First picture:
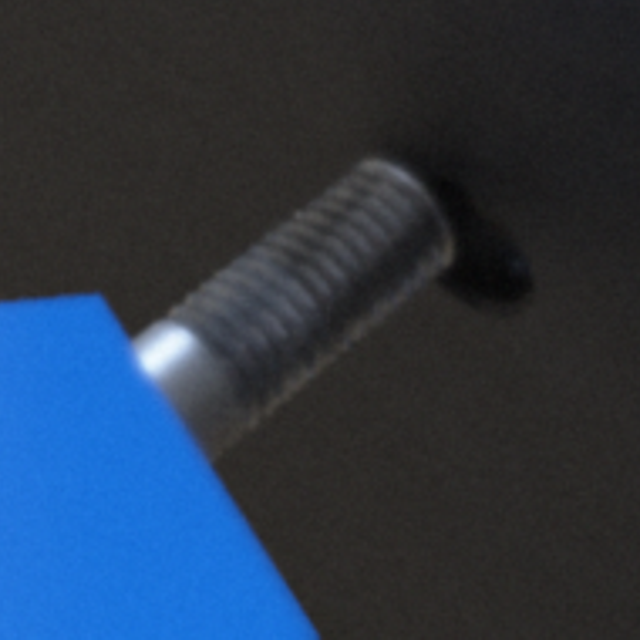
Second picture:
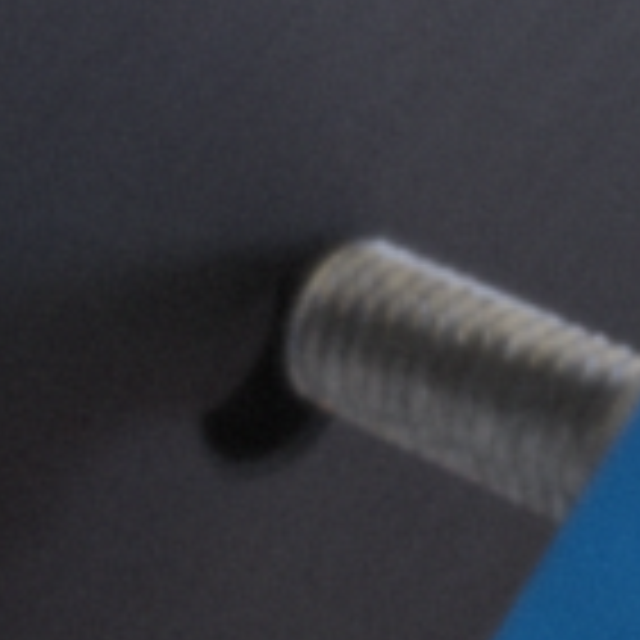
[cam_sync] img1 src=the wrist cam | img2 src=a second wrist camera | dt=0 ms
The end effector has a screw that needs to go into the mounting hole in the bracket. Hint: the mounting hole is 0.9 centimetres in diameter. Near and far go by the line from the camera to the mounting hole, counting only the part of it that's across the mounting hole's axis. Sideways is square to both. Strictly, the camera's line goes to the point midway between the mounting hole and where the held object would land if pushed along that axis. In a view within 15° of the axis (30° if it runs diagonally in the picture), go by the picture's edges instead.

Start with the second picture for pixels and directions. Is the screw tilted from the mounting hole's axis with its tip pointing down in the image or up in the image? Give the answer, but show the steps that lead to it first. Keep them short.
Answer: Tip at (341, 318)
10 mm back along its center line: (504, 393)
If it were straight, that would be at (498, 404)
The difference has a component of 12.2 px up in the image
At about 23.08 px/mm, that's 12.2 / 23.08 = 0.5 mm
Its back end leans asin(0.5 / 10) = 3° that way, so its tip points down in the image
So: Down

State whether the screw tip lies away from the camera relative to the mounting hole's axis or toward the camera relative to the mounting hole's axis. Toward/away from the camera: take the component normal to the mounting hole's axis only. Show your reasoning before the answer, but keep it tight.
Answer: The second picture: tip at (341, 318), mounting hole at (281, 377)
The first picture: tip at (407, 211), mounting hole at (462, 246)
Let g be the gap along the axis, d the offset away from the second picture's camera, and s the offset downward in the second picture
s ≈ -3.6 mm
In the second picture it looks 1.0 mm out along the axis: 0.79 g + 0.61 d + 0.01 s = 1.0
In the first picture it looks 0.9 mm out along the axis: 0.85 g - 0.4 d - 0.33 s = 0.9
Solving: g = 0.3 mm, d = 1.3 mm
So: Away

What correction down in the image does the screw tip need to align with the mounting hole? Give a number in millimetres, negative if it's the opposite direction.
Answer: 3.6
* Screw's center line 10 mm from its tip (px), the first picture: (290, 305)
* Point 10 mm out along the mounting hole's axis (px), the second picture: (438, 466)
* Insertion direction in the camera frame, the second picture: [-0.76, -0.25, 0.61]
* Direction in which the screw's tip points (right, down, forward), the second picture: [-0.78, -0.21, 0.59]
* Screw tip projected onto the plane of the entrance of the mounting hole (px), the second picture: (335, 315)
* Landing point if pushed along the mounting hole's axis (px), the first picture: (410, 208)

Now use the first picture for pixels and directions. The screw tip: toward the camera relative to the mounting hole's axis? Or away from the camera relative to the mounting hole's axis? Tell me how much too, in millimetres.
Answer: 1.3 mm away

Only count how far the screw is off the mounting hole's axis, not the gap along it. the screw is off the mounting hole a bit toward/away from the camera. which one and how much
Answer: away, 1.3 mm
